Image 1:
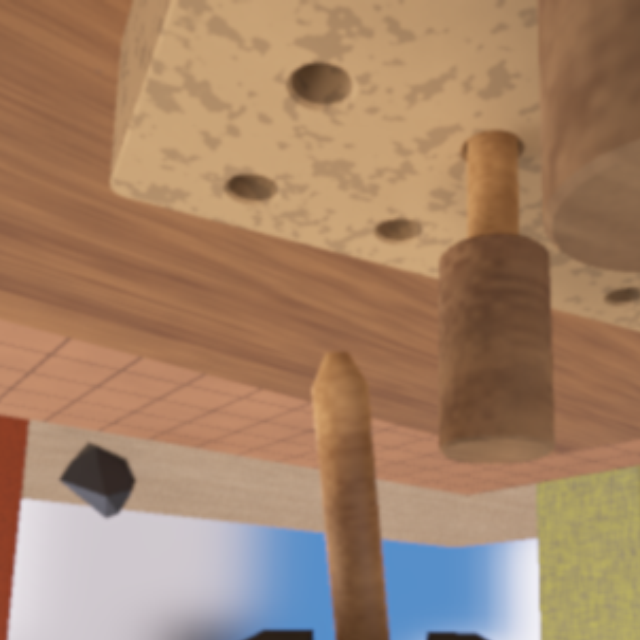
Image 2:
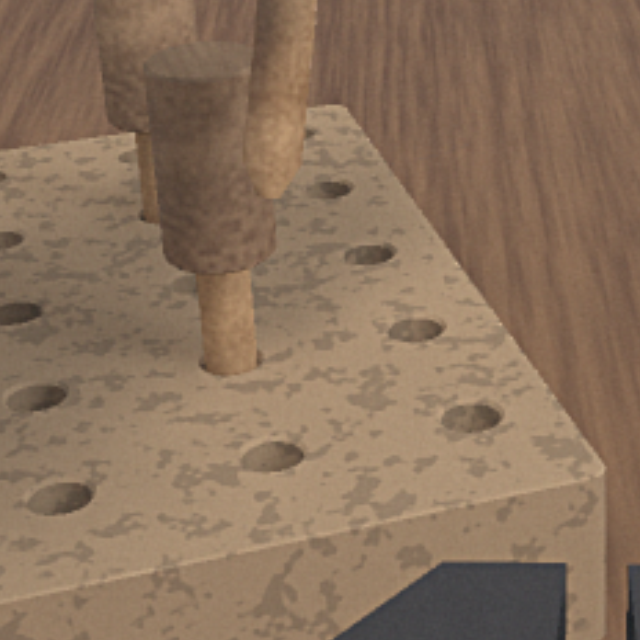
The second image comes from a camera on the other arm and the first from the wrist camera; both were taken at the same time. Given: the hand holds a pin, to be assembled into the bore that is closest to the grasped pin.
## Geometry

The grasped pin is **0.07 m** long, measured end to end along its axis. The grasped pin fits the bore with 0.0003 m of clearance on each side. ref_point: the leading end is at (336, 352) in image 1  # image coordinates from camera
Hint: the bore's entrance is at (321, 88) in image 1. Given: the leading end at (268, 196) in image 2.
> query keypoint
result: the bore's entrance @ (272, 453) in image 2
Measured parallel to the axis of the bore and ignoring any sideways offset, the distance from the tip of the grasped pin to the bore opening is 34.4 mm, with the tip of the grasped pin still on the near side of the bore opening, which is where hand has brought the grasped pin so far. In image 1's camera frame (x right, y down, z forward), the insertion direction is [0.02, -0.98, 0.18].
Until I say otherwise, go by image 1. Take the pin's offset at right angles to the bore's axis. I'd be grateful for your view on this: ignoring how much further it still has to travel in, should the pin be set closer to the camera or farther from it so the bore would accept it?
closer

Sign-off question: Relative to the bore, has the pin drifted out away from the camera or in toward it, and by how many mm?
Out away from the camera, 4.7 mm

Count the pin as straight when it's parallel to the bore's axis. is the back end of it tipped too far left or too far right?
right

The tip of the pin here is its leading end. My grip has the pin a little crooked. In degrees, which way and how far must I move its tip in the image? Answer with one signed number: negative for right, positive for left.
-7°

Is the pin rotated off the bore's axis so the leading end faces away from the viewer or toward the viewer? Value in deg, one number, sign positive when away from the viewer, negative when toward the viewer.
-17

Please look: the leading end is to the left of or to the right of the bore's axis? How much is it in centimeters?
0.29 cm right

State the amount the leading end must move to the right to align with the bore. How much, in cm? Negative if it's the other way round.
-0.29

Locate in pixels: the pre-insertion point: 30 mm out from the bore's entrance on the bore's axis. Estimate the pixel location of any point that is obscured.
(315, 304)

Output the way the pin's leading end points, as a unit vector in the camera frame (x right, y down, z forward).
[-0.09, -0.99, -0.12]

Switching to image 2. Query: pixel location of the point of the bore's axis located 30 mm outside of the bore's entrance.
(254, 246)

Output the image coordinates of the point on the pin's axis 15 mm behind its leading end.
(279, 78)

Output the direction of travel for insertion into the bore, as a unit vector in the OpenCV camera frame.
[0.01, 0.91, 0.42]

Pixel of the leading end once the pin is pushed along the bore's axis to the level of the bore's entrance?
(288, 432)

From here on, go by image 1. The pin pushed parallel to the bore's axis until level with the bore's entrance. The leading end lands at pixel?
(342, 113)
